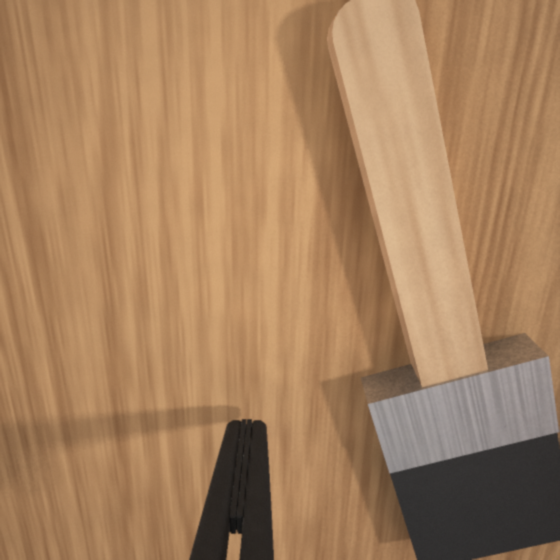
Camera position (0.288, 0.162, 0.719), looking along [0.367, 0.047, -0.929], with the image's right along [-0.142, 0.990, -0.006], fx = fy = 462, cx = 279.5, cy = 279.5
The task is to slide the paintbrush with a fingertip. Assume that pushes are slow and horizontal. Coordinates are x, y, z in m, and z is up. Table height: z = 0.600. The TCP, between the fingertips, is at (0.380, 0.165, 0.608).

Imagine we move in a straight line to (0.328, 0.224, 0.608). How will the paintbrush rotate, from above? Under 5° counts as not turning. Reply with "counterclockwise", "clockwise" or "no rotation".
clockwise

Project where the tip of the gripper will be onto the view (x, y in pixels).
(495, 294)

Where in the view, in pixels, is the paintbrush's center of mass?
(450, 380)

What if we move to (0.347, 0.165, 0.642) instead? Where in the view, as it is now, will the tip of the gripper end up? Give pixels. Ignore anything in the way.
(253, 409)
